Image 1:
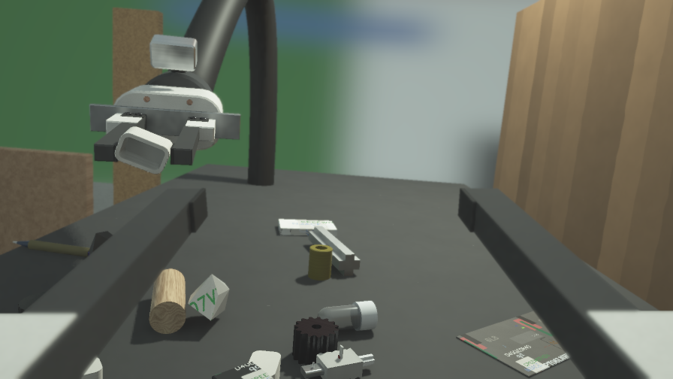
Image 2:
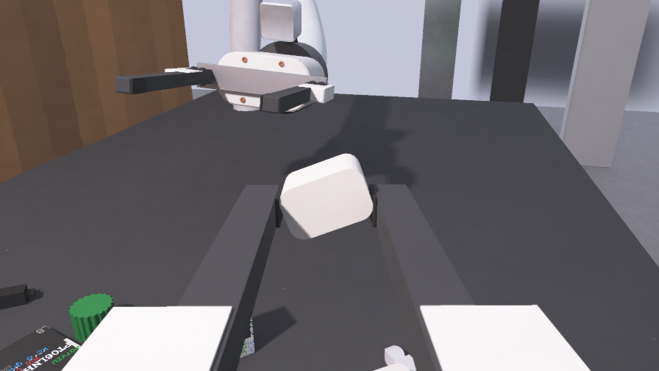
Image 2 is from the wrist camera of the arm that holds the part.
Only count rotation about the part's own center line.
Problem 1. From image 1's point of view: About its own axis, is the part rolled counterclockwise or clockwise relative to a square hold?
clockwise
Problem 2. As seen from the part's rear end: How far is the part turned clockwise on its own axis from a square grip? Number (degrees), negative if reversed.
-20
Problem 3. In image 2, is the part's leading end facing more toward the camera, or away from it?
away
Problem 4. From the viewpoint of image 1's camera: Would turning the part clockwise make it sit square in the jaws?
no
